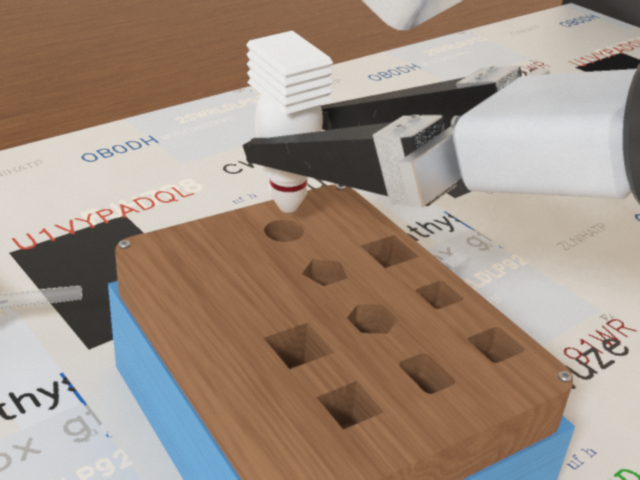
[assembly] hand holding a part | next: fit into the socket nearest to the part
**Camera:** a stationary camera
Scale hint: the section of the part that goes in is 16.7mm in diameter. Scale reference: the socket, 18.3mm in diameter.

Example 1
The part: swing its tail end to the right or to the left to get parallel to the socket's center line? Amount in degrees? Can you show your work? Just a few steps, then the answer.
Tip at [288, 207]
50 mm back along its center line: [288, 109]
If it were straight, that would be at [294, 106]
The difference has a component of 5.1 px to the left
At about 2.4 px/mm, that's 5.1 / 2.4 = 2.1 mm
Its tail end leans asin(2.1 / 50) = 2° that way, so its tip points to the right
Answer: Right, 2°
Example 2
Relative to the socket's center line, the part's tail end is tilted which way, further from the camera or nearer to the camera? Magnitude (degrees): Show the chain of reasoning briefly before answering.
If it were straight, the part would be seen about 58° from end-on
It's seen about 55° from end-on
Its tail end leans 58 - 55 = 3° nearer to the camera, so its tip points further from the camera
Answer: Nearer, 3°
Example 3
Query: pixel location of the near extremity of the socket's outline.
[283, 241]
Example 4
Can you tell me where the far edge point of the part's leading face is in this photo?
[288, 202]
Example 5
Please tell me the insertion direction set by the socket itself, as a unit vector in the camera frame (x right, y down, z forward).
[-0.06, 0.83, 0.56]
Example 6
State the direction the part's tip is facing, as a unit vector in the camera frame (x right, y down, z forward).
[-0.02, 0.79, 0.61]
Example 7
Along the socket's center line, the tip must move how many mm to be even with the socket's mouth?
12.3 mm
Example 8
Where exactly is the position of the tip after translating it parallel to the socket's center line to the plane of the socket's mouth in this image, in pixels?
[287, 230]
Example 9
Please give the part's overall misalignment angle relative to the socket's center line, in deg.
4°
